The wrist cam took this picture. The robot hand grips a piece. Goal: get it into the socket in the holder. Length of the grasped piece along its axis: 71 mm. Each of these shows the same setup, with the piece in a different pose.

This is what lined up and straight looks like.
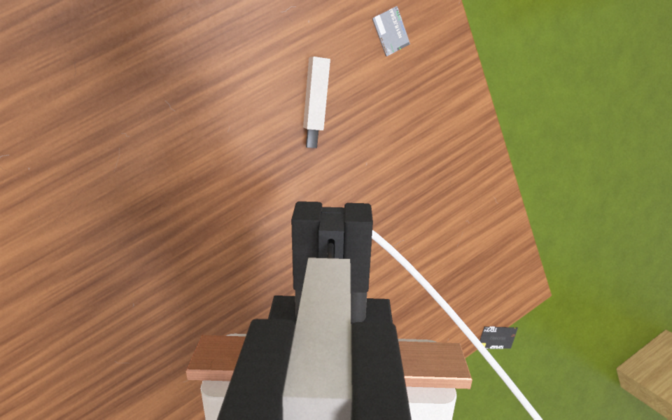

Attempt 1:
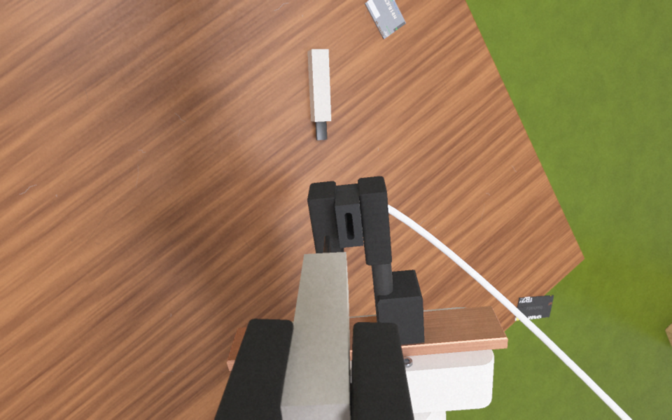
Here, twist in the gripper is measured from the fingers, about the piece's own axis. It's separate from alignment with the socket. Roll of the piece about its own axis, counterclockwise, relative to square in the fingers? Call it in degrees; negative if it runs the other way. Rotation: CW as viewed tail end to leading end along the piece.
5
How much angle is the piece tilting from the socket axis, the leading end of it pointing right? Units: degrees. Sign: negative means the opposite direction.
-1
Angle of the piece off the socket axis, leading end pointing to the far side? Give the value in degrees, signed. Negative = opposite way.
-3
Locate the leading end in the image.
(328, 247)
